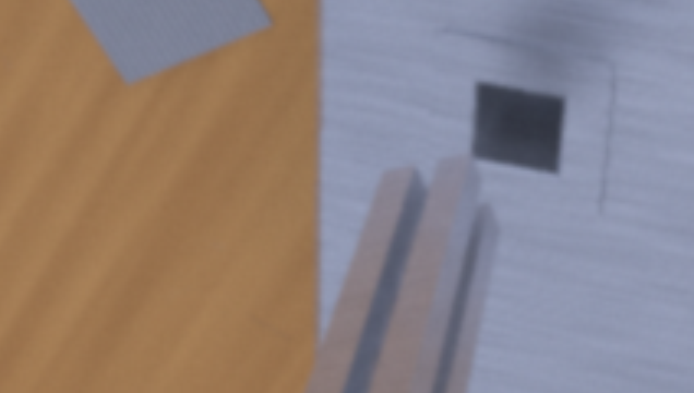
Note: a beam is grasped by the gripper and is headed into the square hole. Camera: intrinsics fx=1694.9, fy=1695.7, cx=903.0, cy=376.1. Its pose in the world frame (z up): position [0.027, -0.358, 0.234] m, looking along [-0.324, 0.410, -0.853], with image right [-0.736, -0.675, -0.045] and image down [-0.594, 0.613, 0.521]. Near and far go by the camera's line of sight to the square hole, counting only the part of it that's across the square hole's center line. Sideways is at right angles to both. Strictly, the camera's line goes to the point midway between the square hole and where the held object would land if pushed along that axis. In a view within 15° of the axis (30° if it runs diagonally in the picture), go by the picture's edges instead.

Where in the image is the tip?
(442, 201)
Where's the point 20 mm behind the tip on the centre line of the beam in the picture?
(417, 290)
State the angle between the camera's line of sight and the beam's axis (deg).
28
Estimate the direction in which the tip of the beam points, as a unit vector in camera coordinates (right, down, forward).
[-0.10, -0.54, 0.84]
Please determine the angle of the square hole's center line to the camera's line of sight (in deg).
28
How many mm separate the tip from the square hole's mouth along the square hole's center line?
22.7 mm
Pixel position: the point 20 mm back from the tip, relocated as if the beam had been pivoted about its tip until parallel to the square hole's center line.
(387, 287)
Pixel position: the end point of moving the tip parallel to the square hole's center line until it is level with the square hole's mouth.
(493, 121)
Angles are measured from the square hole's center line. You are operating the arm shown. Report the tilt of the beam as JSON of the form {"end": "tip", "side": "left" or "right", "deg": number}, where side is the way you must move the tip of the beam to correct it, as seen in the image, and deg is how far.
{"end": "tip", "side": "right", "deg": 8}
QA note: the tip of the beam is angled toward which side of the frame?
Left
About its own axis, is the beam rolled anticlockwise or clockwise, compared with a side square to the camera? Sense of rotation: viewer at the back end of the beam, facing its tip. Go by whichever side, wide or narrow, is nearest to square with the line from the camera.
Anticlockwise
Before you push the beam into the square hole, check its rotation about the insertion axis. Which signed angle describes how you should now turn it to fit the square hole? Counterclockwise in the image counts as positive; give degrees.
-22°
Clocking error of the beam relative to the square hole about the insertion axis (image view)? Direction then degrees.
CCW 22 deg
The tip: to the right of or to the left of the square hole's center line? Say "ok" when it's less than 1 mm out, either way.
Left
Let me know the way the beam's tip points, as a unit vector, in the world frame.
[0.12, 0.08, -0.99]
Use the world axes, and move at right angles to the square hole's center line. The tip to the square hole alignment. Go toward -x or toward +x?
-x
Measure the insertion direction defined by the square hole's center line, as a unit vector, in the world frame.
[0.00, 0.00, -1.00]
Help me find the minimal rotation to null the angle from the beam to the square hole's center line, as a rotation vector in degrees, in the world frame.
[-5, 7, 0]
